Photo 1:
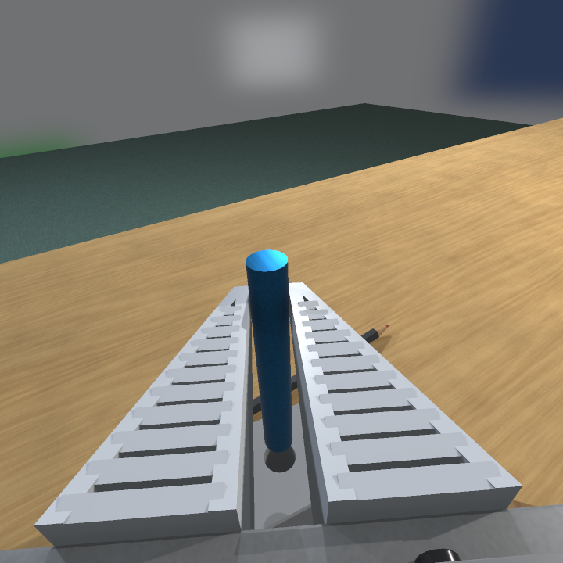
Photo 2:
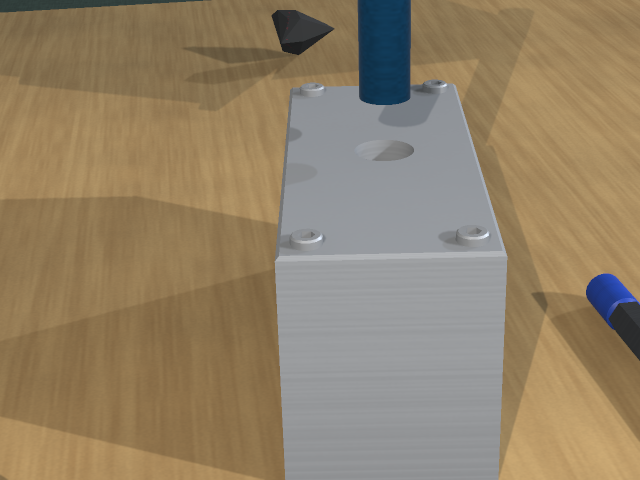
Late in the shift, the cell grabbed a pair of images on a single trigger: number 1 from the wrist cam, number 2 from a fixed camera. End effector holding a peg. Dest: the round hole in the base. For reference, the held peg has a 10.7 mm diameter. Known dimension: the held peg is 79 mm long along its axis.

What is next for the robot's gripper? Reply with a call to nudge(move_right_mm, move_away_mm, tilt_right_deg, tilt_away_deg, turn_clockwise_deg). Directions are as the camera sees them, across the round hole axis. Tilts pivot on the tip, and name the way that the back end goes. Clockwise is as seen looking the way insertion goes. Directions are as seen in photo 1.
nudge(0.0, -0.2, 0, 0, 0)
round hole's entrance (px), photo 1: [279, 456]
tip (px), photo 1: [278, 438]
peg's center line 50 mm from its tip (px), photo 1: [272, 342]
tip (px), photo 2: [384, 96]
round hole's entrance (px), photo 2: [384, 150]
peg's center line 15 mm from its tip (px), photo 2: [384, 26]
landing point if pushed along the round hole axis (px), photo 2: [385, 150]
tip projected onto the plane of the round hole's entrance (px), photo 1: [279, 456]
